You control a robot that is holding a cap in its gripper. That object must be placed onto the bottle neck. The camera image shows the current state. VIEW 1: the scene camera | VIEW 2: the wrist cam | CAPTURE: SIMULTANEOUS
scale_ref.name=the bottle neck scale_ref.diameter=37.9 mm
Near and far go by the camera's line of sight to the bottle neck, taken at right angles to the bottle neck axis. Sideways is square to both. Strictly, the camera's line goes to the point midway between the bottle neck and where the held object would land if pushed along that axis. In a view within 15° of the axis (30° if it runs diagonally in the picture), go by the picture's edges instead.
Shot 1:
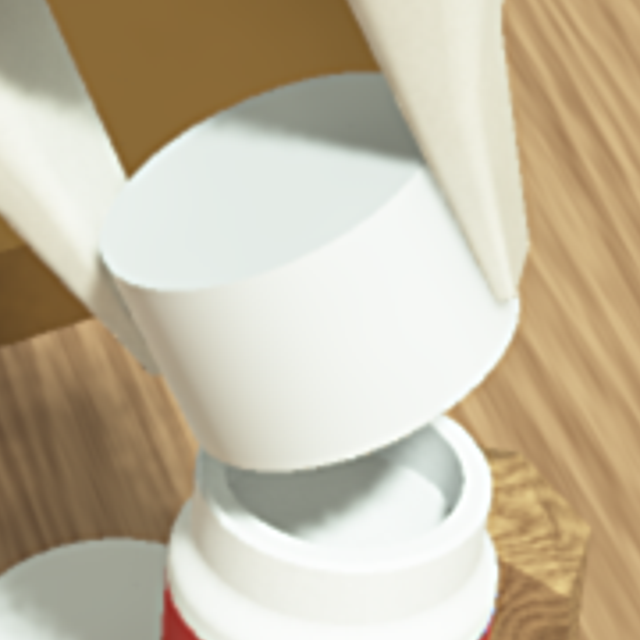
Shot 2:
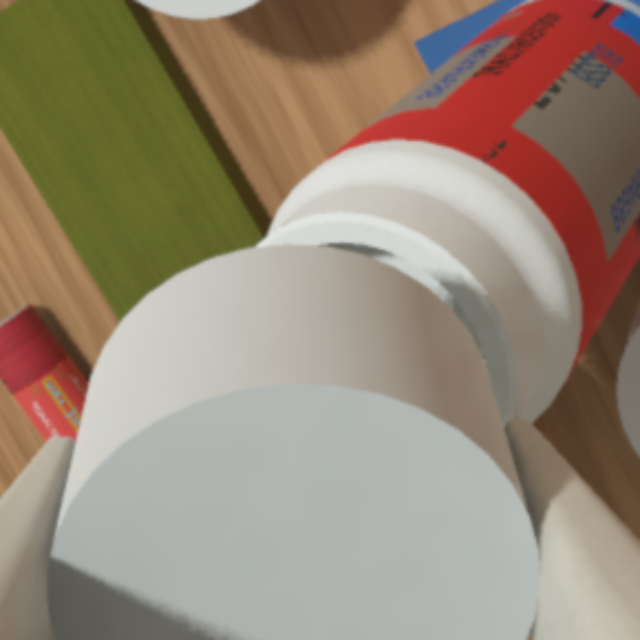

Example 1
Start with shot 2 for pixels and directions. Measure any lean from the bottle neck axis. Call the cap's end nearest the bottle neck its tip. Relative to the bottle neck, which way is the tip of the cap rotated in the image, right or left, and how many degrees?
Left, 22 degrees

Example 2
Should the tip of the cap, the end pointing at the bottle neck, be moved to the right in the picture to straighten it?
Yes

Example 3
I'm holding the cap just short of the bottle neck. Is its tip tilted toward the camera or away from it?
Away from the camera.

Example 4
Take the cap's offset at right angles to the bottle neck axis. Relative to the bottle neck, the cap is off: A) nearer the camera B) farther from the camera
A

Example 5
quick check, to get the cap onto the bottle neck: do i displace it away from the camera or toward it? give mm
away from the camera, 2 mm
